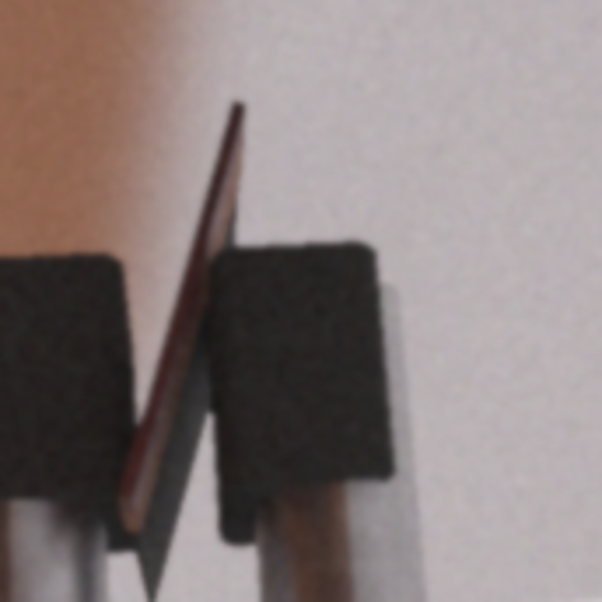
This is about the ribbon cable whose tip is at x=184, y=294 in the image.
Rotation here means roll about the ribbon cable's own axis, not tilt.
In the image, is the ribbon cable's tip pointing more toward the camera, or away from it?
Toward

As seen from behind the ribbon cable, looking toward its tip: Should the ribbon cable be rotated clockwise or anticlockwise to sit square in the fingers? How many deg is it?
18° clockwise

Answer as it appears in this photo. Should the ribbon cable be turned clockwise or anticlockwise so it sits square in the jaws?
Anticlockwise

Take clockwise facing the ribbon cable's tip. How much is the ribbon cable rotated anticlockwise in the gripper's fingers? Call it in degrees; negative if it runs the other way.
-18

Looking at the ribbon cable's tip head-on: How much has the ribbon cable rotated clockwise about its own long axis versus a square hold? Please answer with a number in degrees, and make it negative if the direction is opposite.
18
